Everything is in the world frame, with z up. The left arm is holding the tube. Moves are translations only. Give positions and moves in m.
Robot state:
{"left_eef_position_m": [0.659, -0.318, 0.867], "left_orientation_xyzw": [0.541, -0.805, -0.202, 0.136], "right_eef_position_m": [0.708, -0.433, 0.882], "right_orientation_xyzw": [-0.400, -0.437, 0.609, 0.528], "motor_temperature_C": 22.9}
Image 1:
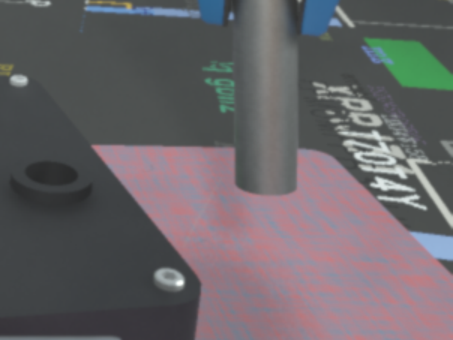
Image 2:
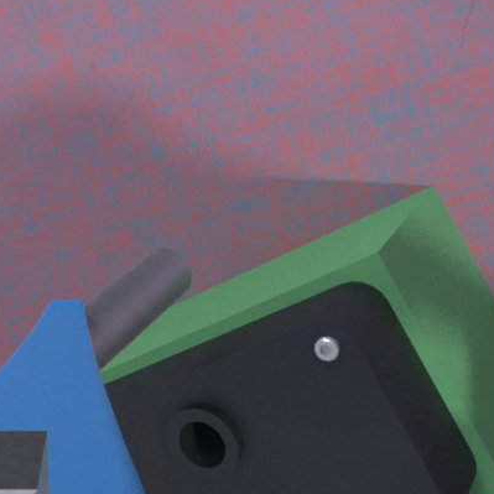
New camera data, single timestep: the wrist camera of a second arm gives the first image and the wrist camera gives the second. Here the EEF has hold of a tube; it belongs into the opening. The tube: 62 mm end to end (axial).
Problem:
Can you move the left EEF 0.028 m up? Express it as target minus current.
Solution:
[0.000, 0.000, 0.028]
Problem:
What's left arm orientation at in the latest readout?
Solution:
[0.541, -0.805, -0.202, 0.136]
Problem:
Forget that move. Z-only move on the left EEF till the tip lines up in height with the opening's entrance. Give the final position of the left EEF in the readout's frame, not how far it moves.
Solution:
[0.659, -0.318, 0.864]
